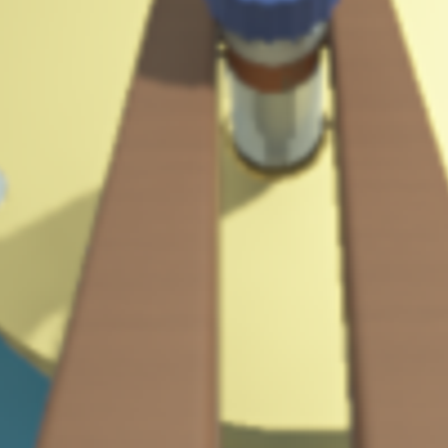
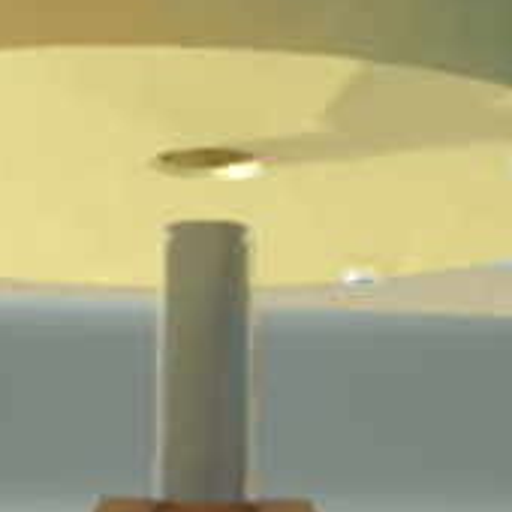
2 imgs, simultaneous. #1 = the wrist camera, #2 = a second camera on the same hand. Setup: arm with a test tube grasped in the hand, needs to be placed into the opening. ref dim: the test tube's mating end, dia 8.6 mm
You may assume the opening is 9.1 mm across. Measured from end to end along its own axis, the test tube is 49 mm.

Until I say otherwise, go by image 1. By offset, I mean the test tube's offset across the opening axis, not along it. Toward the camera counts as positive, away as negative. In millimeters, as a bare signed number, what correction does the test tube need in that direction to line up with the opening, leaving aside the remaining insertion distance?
-1.0
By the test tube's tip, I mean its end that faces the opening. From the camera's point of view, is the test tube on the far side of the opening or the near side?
The near side
